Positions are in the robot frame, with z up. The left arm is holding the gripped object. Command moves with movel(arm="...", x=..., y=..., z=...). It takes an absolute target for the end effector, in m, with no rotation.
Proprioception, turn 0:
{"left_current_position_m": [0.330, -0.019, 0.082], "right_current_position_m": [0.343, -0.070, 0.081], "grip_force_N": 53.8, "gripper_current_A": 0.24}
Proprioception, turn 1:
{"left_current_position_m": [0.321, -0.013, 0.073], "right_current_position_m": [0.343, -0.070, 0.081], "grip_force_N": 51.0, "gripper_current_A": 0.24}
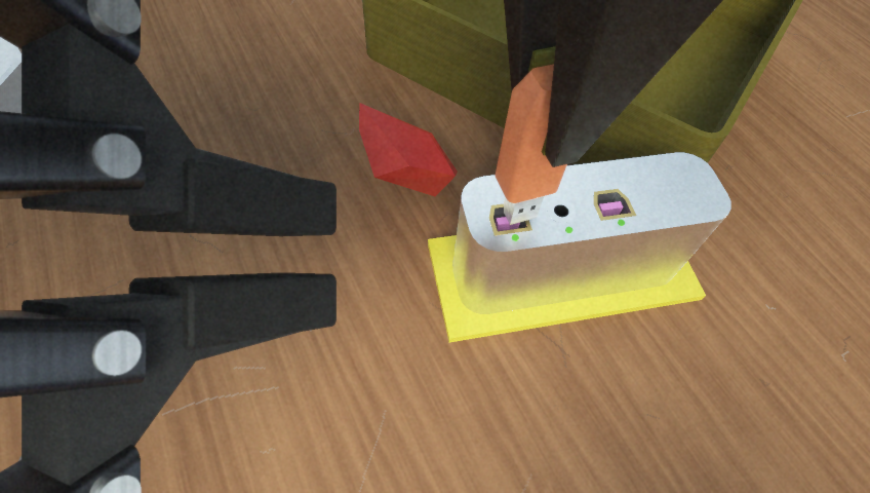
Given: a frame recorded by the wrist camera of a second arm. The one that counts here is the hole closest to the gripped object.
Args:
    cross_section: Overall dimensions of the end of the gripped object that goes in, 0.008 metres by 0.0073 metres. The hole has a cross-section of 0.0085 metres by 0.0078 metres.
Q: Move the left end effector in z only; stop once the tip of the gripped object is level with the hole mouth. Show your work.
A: Now at [0.321, -0.013, 0.073]
Move by [0.000, 0.000, -0.002]
x: 0.321 + 0.000 = 0.321
y: -0.013 + 0.000 = -0.013
z: 0.073 - 0.002 = 0.071
So: movel(arm="left", x=0.321, y=-0.013, z=0.071)
